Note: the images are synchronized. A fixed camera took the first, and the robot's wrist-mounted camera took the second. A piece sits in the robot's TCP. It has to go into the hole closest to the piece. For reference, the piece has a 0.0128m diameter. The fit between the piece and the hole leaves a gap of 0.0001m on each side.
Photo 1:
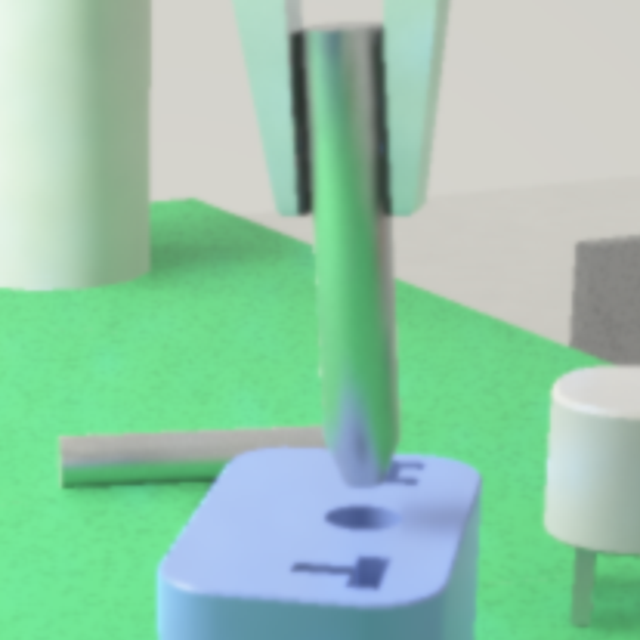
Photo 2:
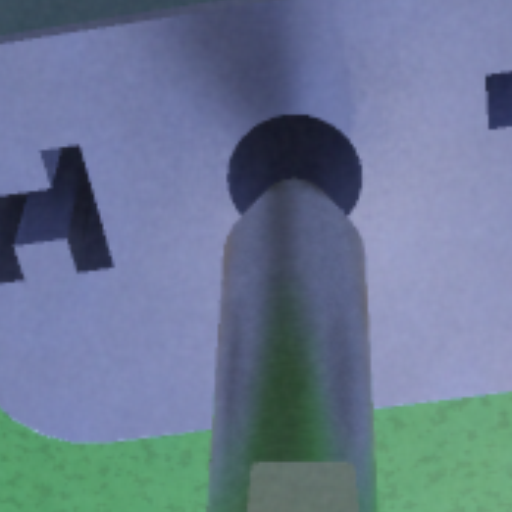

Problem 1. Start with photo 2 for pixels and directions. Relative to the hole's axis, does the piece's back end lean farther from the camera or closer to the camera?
farther
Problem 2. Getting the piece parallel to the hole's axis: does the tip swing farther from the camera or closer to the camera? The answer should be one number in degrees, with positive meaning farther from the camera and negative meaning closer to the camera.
4
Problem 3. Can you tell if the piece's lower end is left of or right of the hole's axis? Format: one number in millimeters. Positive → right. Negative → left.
0.0
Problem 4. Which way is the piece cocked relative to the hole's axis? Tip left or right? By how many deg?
0 deg
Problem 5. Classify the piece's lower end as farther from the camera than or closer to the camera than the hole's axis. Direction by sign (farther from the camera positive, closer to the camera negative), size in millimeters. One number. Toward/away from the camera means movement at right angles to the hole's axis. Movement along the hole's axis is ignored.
-0.1
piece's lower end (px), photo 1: (364, 482)
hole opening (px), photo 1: (362, 517)
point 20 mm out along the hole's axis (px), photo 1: (366, 403)
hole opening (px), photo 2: (294, 179)
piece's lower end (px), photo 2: (294, 211)
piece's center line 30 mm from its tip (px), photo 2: (293, 426)
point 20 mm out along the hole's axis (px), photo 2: (294, 292)
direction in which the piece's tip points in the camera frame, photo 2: [0.00, -0.76, 0.65]
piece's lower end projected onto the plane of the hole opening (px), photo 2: (294, 178)
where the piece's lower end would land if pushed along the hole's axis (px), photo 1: (363, 517)
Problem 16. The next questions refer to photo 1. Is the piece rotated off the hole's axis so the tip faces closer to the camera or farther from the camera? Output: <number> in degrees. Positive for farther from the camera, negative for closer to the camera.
-1
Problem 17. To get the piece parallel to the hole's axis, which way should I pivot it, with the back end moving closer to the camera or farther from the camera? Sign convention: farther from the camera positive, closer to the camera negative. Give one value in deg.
-1
